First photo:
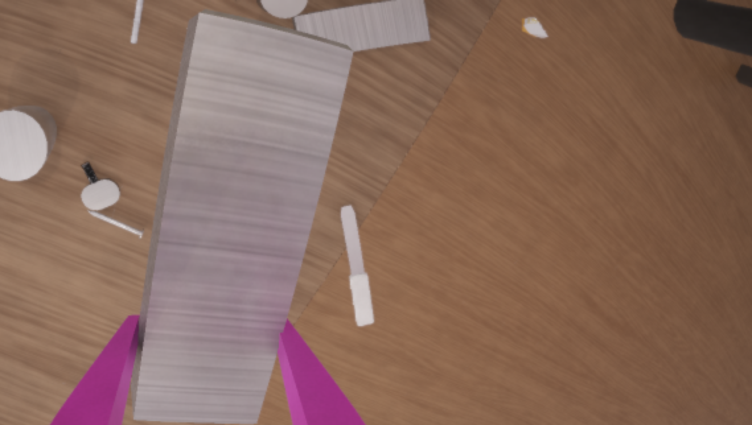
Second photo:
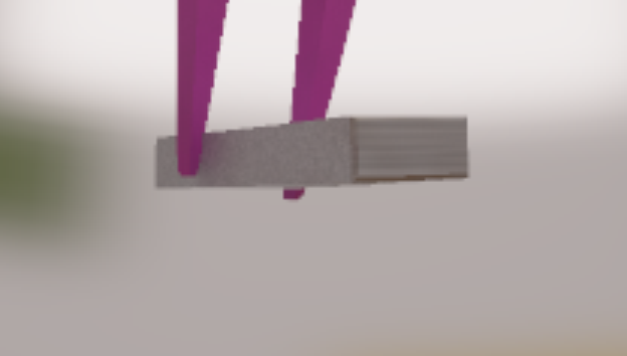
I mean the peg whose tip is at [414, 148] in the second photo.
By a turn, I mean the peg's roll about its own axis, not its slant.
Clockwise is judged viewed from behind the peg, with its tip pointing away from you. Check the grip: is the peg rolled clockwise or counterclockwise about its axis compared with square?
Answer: Clockwise

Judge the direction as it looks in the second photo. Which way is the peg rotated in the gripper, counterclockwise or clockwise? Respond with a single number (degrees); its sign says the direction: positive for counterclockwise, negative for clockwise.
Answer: 10
